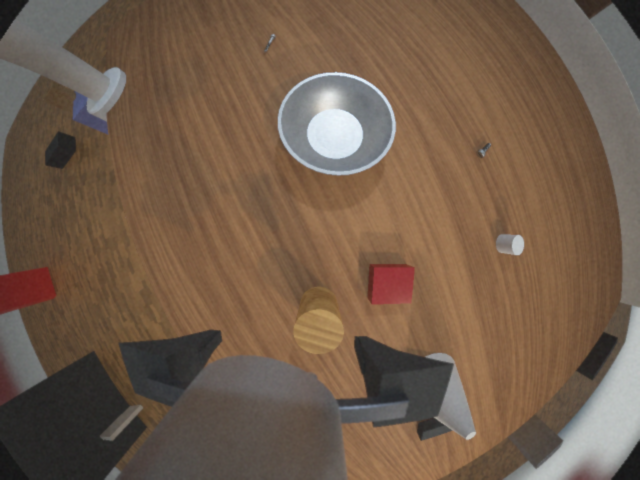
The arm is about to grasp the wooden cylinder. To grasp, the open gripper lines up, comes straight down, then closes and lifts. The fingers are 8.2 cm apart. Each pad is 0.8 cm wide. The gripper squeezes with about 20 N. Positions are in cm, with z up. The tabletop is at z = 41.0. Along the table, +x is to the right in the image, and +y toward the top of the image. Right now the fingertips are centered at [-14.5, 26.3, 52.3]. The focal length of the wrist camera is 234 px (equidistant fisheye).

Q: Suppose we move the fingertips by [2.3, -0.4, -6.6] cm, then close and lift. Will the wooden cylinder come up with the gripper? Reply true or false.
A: true
